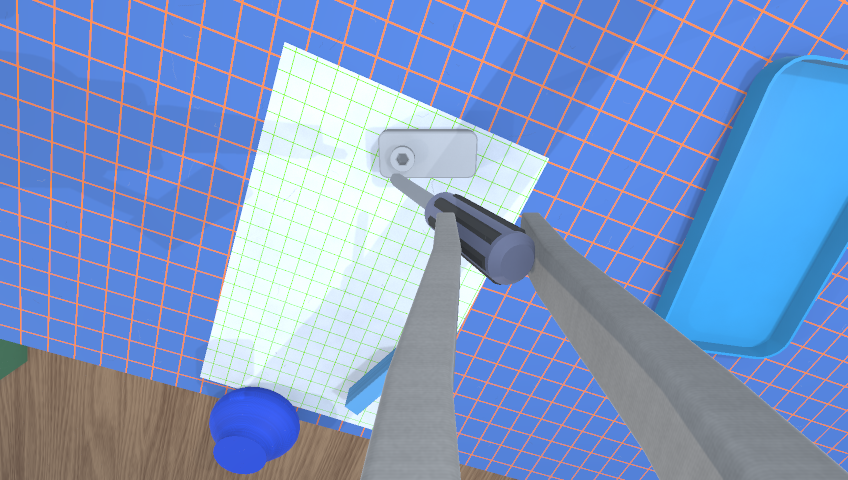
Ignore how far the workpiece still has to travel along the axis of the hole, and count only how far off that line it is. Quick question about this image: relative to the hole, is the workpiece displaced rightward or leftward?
It's displaced leftward.

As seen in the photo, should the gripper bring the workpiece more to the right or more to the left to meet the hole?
It should bring it more to the right.

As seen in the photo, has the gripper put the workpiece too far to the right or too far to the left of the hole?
It has put it too far to the left.

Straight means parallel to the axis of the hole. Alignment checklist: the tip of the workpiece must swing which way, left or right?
right

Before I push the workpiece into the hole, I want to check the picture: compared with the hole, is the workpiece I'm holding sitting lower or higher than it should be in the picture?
lower

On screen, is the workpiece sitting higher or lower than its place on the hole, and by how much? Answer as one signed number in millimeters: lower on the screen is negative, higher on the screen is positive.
-5.2 mm

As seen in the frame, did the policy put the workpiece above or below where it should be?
Below
